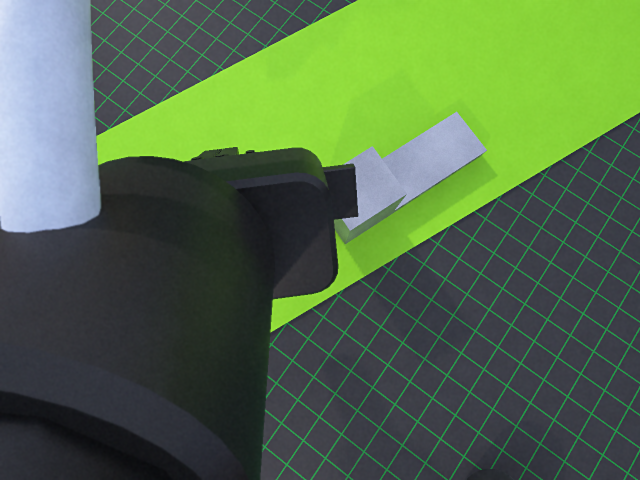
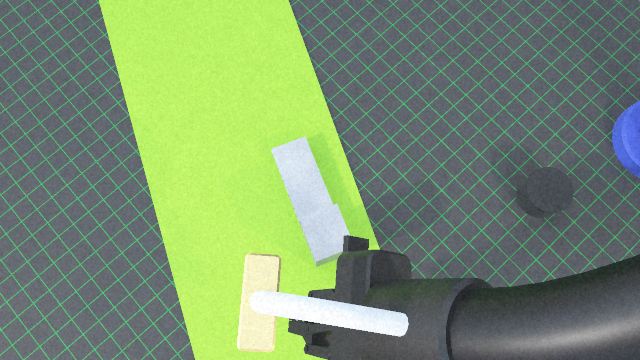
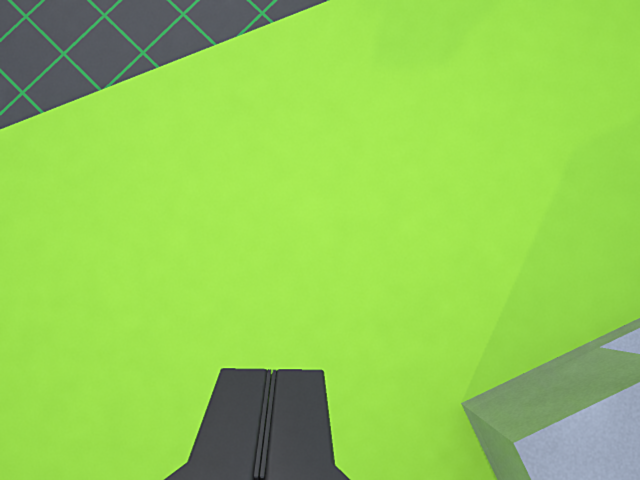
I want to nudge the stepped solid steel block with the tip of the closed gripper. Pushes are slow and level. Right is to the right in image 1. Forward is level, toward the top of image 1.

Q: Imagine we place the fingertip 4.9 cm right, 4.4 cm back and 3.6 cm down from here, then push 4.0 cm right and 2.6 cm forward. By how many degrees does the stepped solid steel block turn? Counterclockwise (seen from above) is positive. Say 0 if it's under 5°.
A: 10
